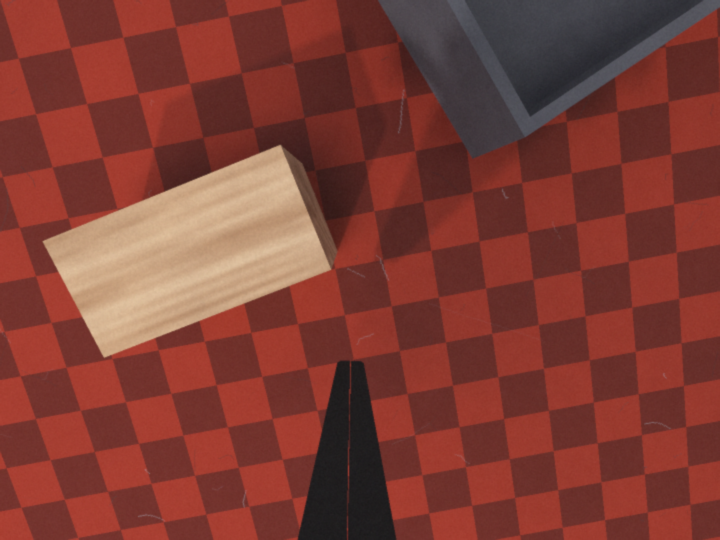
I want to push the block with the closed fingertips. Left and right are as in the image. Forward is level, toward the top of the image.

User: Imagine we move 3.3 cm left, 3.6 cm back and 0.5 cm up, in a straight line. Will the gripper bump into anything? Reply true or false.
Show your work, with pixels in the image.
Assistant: Path of the gripper's tip: [350, 364] to [257, 466]
Height above the table: 3.4 cm to 3.8 cm
Nothing is in the way.
Answer: false
